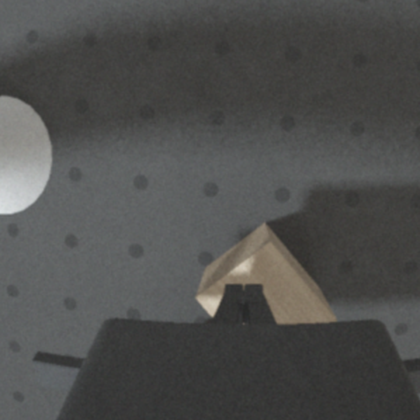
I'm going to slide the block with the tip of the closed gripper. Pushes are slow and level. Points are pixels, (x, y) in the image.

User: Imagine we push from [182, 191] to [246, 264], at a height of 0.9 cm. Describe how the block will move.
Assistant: It slides along with almost no turn.
